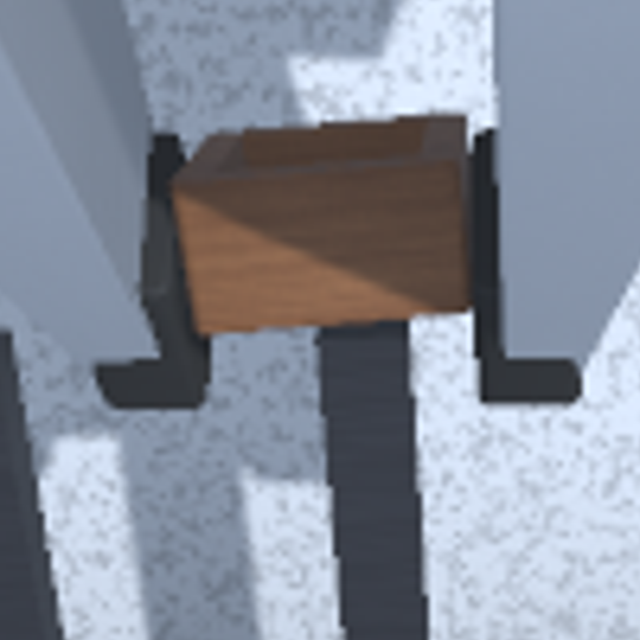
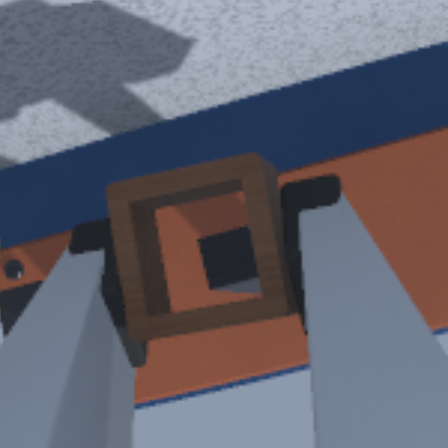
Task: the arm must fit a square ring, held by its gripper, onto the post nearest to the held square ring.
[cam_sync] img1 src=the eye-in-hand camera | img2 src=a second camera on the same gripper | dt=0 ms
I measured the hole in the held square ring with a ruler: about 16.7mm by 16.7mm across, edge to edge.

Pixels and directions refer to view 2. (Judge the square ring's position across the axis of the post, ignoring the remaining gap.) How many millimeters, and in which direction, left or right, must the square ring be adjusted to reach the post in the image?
1.6 mm, right
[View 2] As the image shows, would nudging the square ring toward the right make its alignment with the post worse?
No
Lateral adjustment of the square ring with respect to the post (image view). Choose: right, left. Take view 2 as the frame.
Right
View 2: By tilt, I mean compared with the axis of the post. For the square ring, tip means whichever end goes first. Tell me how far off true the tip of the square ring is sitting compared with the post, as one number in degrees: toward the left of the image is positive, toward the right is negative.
-3.1°
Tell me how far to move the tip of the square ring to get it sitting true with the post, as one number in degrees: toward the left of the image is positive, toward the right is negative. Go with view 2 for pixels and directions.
3.1°
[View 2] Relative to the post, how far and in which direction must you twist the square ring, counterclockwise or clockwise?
Twist it 4.0° counterclockwise.
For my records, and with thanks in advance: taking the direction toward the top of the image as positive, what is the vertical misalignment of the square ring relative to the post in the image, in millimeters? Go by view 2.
+0.7 mm
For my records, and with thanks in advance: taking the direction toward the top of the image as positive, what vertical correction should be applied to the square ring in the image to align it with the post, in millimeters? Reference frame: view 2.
-0.7 mm
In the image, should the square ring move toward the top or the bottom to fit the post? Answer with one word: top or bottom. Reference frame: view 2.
bottom
